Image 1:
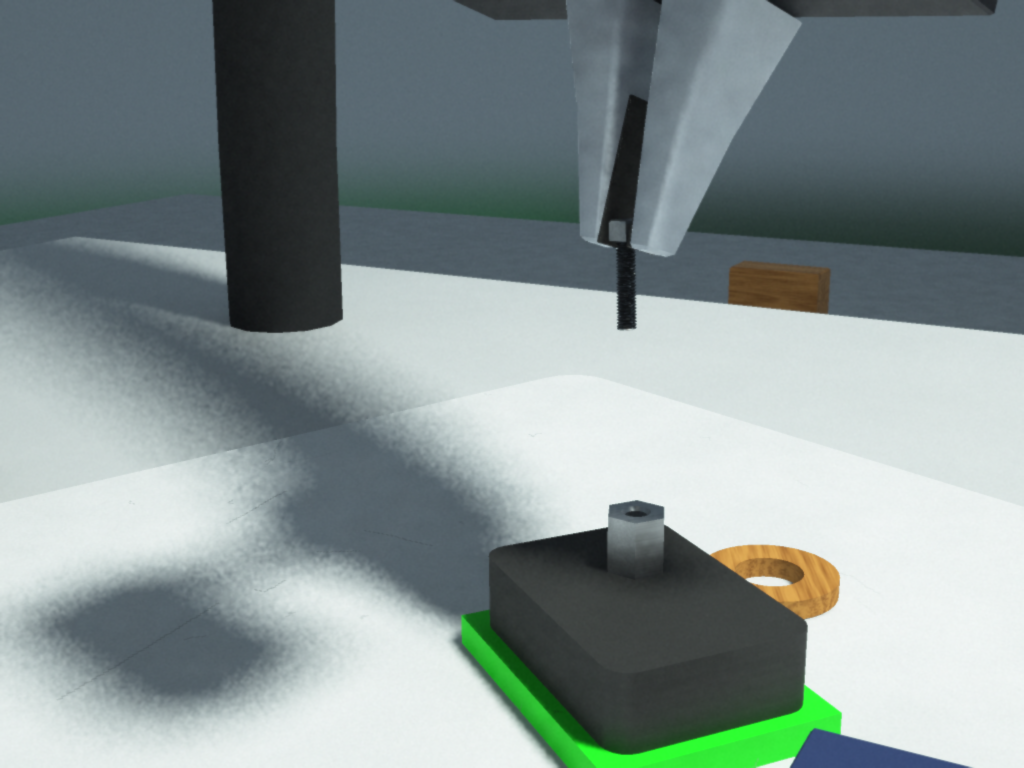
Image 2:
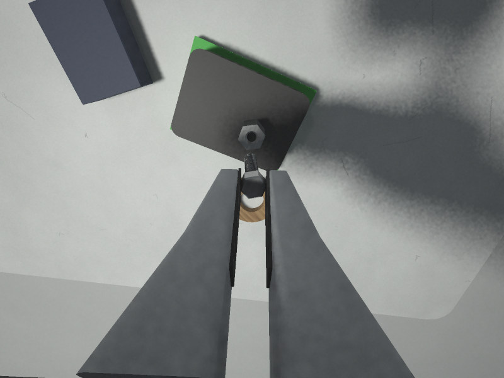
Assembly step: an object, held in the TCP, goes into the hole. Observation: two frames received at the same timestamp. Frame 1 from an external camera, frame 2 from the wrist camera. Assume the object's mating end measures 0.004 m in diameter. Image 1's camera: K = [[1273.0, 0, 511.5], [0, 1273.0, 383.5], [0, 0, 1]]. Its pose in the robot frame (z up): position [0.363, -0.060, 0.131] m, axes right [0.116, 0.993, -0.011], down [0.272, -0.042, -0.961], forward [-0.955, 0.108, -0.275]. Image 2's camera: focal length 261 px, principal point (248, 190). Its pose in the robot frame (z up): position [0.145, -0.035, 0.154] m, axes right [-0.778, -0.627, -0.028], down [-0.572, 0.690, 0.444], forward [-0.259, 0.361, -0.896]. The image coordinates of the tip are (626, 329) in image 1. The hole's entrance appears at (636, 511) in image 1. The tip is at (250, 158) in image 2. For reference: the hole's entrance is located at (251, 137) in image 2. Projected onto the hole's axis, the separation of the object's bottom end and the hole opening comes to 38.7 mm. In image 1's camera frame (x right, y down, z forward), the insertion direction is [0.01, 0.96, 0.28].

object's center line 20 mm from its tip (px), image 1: (625, 225)
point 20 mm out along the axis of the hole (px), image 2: (250, 150)
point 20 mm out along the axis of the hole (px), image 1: (637, 417)
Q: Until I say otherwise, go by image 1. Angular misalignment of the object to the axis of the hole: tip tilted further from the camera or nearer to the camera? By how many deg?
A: nearer, 4°
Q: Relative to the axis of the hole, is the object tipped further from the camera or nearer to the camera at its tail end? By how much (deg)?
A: further, 4°
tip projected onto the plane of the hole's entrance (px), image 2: (252, 129)
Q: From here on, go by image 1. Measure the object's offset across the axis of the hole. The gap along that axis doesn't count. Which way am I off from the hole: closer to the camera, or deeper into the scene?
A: Closer to the camera.
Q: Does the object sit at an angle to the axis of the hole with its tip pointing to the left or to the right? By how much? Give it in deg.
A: right, 1°
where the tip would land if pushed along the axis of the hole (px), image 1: (624, 515)
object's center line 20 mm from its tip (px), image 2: (253, 186)
